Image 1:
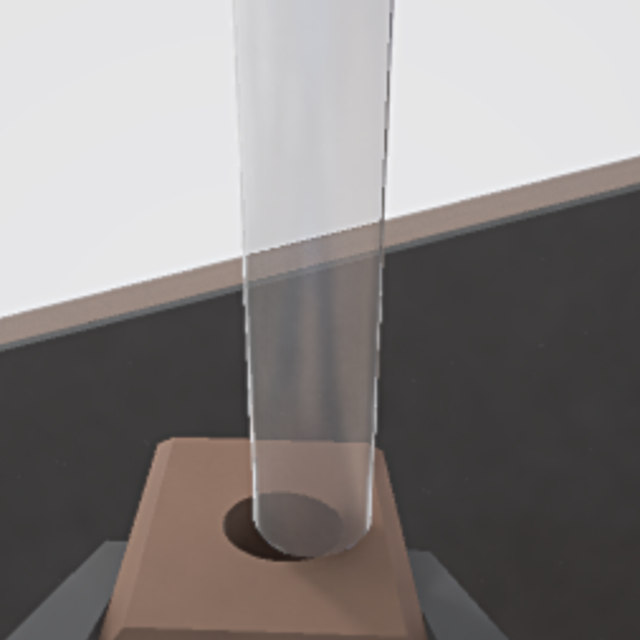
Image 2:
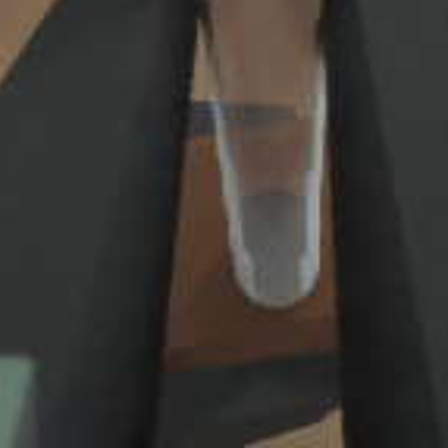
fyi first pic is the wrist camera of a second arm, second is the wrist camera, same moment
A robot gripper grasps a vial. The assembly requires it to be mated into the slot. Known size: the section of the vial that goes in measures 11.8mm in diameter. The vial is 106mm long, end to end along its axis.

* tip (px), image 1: [312, 524]
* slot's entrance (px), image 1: [283, 524]
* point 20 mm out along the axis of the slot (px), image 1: [290, 343]
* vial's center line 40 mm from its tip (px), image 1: [312, 103]
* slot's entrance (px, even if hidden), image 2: [275, 236]
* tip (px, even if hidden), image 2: [276, 259]
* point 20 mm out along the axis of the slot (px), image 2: [279, 181]
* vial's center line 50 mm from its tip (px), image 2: [266, 75]
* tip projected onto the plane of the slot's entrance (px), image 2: [276, 260]
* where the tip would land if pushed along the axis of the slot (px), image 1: [312, 528]

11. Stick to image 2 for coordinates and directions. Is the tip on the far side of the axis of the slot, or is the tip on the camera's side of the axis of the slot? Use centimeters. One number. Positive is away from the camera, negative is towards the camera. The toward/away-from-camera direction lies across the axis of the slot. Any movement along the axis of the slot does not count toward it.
-0.3

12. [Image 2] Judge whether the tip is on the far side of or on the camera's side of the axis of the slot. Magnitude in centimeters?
camera's side, 0.3 cm

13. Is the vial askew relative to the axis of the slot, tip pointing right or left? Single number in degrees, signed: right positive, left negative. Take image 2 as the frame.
3

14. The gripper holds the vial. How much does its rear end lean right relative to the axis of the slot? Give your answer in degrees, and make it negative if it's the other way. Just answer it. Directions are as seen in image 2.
-3

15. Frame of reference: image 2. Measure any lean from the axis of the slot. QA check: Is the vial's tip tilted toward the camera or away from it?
The tip is tilted 2° toward the camera.

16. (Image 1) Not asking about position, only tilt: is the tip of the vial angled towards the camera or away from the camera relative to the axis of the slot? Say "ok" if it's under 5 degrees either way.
ok

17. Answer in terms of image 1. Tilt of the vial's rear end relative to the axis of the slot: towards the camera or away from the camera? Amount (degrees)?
towards, 2 degrees

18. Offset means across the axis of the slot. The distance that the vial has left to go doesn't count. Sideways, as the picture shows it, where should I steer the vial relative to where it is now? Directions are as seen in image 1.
Further left
